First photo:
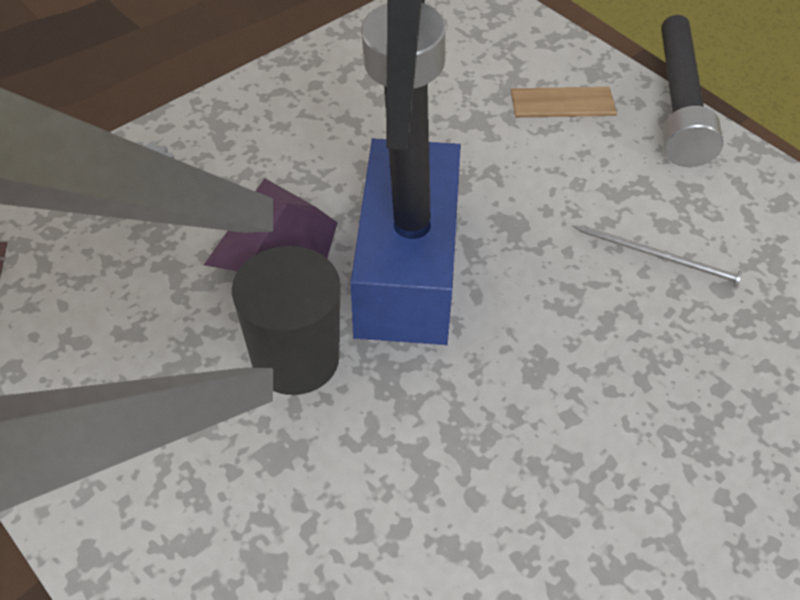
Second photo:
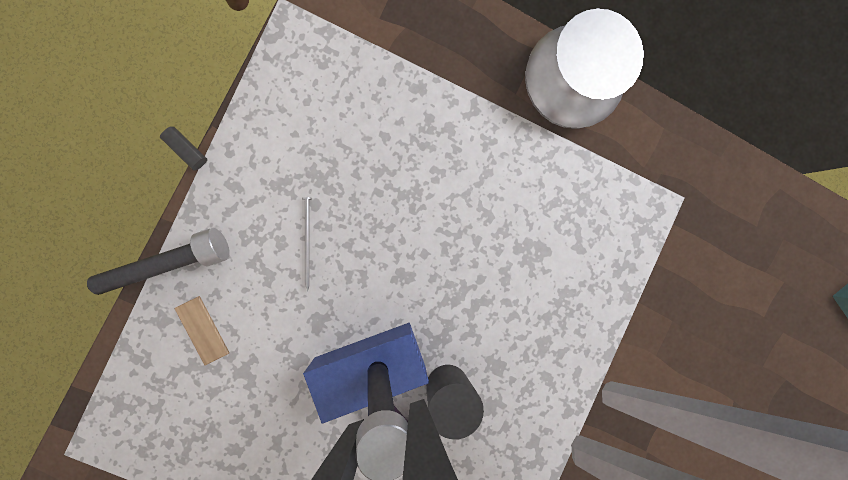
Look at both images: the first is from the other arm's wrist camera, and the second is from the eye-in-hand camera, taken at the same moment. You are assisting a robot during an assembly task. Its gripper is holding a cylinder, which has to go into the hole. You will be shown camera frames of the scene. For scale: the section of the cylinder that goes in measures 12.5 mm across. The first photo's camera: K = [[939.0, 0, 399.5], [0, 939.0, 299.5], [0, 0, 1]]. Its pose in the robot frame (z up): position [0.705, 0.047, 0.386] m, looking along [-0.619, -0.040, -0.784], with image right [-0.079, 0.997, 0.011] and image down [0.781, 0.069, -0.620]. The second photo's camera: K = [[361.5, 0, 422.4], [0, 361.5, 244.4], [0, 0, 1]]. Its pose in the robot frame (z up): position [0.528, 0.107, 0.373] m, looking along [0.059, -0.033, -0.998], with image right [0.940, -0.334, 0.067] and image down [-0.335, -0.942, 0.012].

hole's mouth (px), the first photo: (412, 224)
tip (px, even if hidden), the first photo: (412, 219)
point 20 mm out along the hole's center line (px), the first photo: (413, 182)
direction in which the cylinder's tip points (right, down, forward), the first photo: [0.04, 0.56, 0.83]
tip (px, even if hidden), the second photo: (377, 373)
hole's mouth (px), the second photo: (377, 371)
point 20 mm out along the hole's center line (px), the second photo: (375, 384)
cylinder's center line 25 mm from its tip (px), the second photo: (379, 391)
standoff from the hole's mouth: 3 mm
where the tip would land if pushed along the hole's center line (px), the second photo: (378, 371)
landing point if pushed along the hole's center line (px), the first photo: (412, 225)
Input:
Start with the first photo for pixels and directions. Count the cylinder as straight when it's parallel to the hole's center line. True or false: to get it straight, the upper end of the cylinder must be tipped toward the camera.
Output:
False
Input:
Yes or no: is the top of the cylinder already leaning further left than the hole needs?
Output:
yes
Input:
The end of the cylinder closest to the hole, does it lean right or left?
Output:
It leans right.
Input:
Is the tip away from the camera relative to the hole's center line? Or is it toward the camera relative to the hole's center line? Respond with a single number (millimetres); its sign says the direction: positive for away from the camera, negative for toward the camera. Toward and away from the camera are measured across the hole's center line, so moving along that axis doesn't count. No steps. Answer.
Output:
0
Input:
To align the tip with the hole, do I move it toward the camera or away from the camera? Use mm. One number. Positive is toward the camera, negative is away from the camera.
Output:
0
